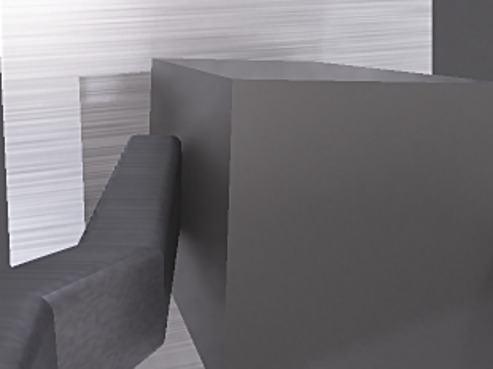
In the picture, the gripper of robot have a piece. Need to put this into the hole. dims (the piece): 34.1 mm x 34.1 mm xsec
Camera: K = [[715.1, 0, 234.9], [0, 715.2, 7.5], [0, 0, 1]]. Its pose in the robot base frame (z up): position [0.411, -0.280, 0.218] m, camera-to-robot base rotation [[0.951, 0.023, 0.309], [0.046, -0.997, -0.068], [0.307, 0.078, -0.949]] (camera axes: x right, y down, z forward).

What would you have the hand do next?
Swing the piece's back end 4° right and 6° down in the image, pivoting on its leading end. Twist it 5° counterclockwise, as seen from its back end. Shift the piece 12.0 mm left and 2.4 mm down in the image. Then push it straight in.
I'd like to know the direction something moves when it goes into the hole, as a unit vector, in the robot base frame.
[0.00, 0.00, -1.00]
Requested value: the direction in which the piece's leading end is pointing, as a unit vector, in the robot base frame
[0.07, -0.11, -0.99]
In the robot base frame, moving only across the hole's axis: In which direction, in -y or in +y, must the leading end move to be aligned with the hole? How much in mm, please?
2.9 mm -y
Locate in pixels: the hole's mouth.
(168, 153)
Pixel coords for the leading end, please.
(234, 145)
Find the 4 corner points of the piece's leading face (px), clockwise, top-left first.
(151, 57), (316, 61), (312, 229), (145, 235)
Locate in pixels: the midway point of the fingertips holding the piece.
(317, 181)
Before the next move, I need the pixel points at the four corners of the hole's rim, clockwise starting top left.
(78, 76), (247, 64), (250, 224), (85, 248)
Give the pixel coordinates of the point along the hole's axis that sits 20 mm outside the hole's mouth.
(193, 184)
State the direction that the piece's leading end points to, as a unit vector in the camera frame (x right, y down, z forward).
[-0.24, 0.03, 0.97]
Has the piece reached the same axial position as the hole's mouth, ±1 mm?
no
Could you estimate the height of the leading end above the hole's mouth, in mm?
6.2
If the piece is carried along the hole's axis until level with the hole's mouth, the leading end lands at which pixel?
(224, 137)
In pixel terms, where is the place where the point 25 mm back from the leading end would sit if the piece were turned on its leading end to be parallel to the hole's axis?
(279, 184)
